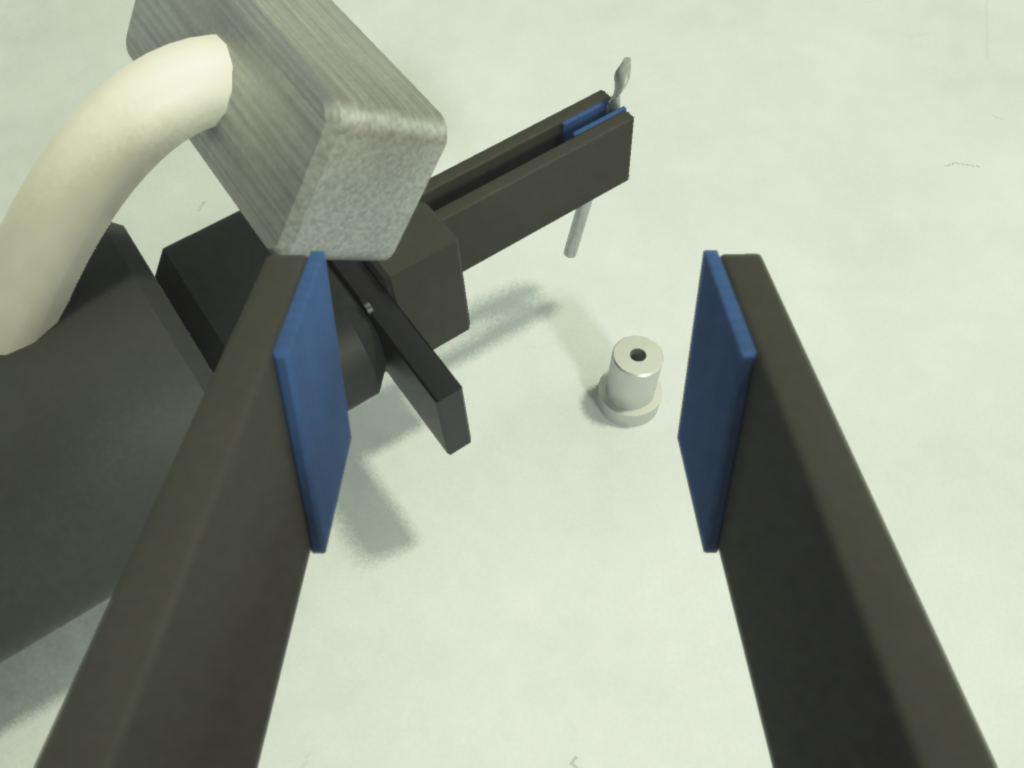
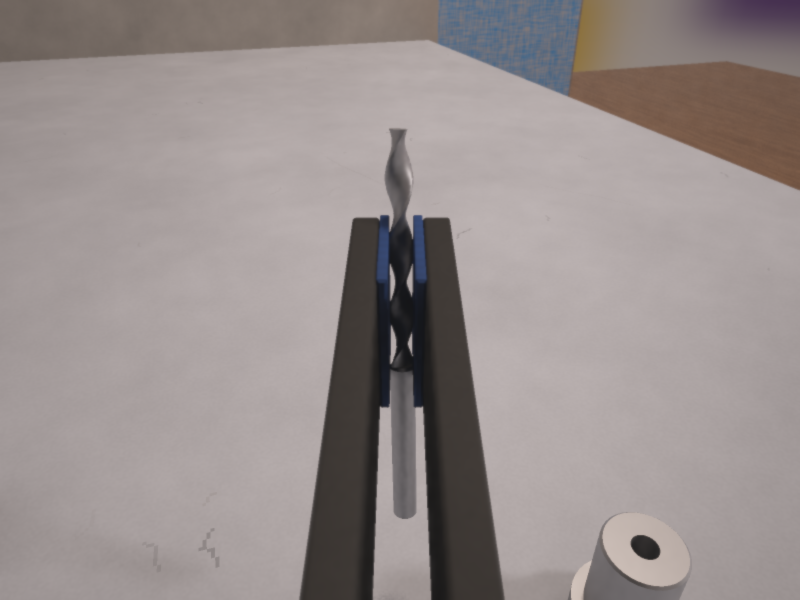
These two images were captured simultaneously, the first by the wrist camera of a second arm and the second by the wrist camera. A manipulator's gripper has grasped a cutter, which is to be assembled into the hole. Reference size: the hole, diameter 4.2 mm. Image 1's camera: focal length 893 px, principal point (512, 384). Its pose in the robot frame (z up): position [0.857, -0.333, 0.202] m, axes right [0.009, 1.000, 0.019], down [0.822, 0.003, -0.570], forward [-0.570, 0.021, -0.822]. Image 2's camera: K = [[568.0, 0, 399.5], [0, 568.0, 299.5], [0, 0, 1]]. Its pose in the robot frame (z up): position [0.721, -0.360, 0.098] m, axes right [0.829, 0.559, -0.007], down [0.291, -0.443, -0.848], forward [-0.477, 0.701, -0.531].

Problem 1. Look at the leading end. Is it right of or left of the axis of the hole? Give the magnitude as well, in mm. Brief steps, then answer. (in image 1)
Leading end at (569, 254), hole at (638, 354)
Gap along the axis ≈ 1.8 mm
Pushed straight in, it lands at (569, 259)
Its miss has a component of 83.0 px left
Scale that way ≈ 3.8 px/mm
Offset = 83.0 / 3.8 = 21.8 mm
=> 21.8 mm left

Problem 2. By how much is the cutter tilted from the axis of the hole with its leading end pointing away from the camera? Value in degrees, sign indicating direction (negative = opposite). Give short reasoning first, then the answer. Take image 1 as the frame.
If it were straight, the cutter would be seen about 43° from end-on
It's seen about 52° from end-on
Its tail end leans 52 - 43 = 9° away from the camera, so its leading end points toward the camera
=> -9

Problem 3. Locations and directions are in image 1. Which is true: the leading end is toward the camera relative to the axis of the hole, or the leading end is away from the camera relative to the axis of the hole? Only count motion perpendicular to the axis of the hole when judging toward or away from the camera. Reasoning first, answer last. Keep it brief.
Image 1: leading end at (569, 254), hole at (638, 354)
Image 2: leading end at (405, 512), hole at (645, 547)
Let g be the gap along the axis, d the offset away from image 1's camera, and s the offset to the right in image 1
s ≈ -21.8 mm
In image 1 it looks 22.7 mm out along the axis: 0.61 g + 0.79 d + 0.06 s = 22.7
In image 2 it looks -32.4 mm across the axis (right is positive): -0.98 d + 0.18 s = -32.4
Solving: g = 1.7 mm, d = 29.1 mm
=> Away

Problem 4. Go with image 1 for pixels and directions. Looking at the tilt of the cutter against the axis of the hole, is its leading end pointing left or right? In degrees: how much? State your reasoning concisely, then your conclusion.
Leading end at (569, 254)
50 mm back along its center line: (617, 89)
If it were straight, that would be at (585, 102)
The difference has a component of 29.3 px right
At about 4.37 px/mm, that's 29.3 / 4.37 = 6.7 mm
Its tail end leans asin(6.7 / 50) = 8° that way, so its leading end points left
=> 8° left
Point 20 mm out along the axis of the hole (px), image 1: (649, 304)
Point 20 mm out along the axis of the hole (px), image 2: (679, 453)
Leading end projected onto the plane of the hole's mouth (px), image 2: (405, 520)

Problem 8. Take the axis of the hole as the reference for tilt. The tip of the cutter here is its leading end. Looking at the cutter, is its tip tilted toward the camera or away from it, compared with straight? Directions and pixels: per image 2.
toward
